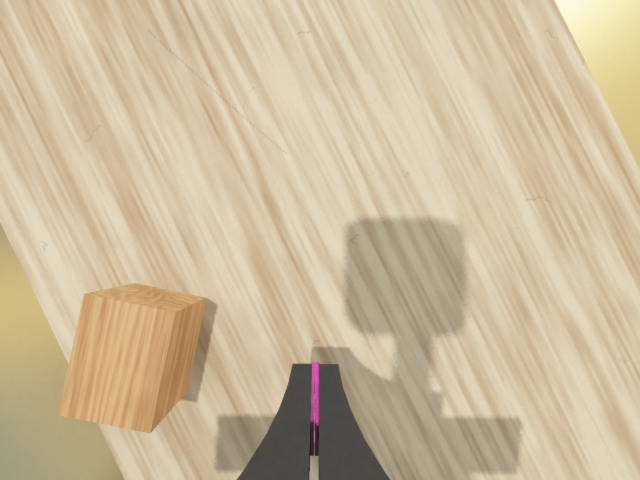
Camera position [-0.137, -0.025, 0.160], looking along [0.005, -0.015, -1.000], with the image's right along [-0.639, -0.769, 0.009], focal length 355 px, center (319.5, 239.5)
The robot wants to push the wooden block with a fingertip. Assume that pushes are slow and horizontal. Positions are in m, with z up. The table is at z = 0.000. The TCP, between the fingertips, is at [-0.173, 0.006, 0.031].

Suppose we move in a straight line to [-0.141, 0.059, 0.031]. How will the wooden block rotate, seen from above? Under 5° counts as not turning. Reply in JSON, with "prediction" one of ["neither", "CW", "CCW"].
{"prediction": "CW"}

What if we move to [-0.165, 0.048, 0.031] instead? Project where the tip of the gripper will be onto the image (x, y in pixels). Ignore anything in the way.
[211, 436]

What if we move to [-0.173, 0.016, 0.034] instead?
[294, 397]
